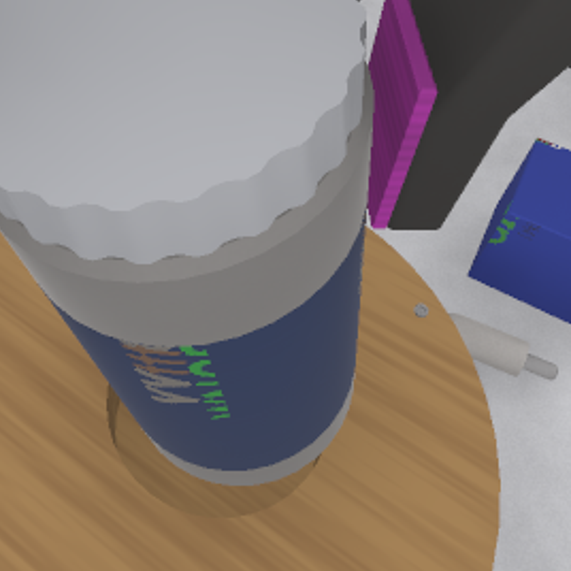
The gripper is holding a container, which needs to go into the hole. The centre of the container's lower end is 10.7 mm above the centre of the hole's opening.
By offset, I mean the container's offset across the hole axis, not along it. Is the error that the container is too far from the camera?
Yes

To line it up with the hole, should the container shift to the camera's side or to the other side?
the camera's side

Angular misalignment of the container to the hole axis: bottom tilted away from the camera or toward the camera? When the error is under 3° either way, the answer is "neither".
neither

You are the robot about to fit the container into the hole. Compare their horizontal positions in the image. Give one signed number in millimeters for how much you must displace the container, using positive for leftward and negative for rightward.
+5.5 mm

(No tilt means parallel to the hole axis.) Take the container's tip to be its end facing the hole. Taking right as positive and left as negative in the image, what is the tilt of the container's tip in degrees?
9°

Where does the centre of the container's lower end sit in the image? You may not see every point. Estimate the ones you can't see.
(240, 369)

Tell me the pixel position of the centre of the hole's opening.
(218, 395)

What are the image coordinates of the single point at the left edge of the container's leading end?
(141, 363)

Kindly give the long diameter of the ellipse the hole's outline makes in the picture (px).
225 px

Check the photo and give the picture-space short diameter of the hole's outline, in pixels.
220 px

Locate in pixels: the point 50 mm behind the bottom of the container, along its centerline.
(217, 285)

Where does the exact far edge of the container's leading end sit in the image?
(248, 277)

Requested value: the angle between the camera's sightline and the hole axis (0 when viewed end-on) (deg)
20°

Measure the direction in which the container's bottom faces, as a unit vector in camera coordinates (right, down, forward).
[0.16, 0.59, 0.79]

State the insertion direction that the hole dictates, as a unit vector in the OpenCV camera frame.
[0.00, 0.61, 0.80]

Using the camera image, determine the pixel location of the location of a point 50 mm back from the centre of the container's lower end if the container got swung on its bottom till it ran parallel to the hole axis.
(251, 283)

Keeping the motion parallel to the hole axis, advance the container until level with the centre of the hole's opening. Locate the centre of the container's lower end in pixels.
(238, 383)
